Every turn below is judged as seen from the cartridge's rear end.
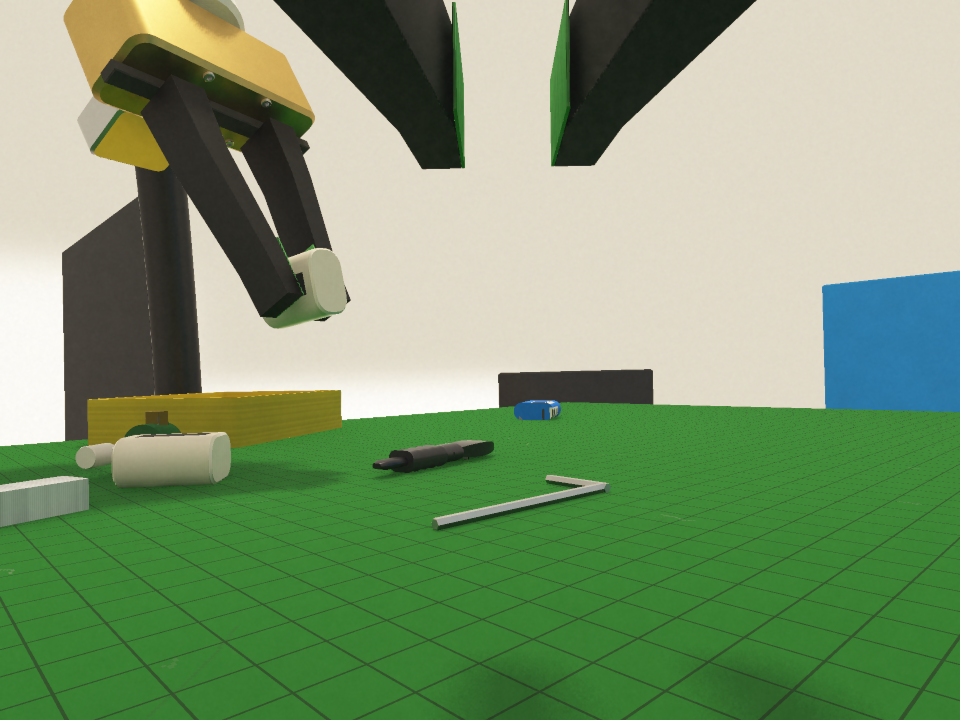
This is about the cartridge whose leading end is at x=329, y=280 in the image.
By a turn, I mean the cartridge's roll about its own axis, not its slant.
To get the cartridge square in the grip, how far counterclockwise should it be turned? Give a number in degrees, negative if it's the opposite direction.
5
